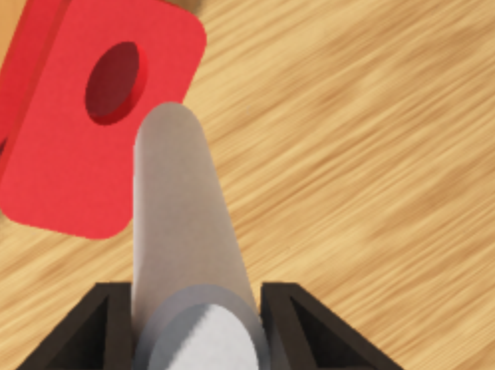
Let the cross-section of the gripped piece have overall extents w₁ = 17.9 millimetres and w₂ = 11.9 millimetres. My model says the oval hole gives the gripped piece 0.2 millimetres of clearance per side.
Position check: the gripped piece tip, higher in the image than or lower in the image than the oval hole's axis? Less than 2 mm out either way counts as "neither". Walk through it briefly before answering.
Tip at [170, 154], oval hole at [116, 84]
Gap along the axis ≈ 36.7 mm
Pushed straight in, it lands at [100, 81]
Its miss has a component of 4.5 px toward the top of the picture
Scale that way ≈ 4.7 px/mm
Offset = 4.5 / 4.7 = 1.0 mm
=> neither
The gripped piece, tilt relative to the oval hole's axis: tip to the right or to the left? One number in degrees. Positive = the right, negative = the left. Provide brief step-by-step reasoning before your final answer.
Tip at [170, 154]
50 mm back along its center line: [186, 271]
If it were straight, that would be at [327, 321]
The difference has a component of 134.3 px to the left
At about 7.96 px/mm, that's 134.3 / 7.96 = 16.9 mm
Its tail end leans asin(16.9 / 50) = 20° that way, so its tip points to the right
=> +20
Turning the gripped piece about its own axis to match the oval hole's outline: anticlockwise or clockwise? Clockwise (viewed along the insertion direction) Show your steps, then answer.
Across its tip, its midline runs from [141, 154] to [199, 154]
Matched to the oval hole, that would run from [143, 143] to [196, 164]
So it's rolled about 22° anticlockwise
=> clockwise
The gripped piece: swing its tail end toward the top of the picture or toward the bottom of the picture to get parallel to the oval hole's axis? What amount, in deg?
10° down
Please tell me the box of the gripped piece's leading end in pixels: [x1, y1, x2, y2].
[141, 108, 199, 198]
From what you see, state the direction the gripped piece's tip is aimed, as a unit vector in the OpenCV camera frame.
[0.00, -0.36, 0.93]
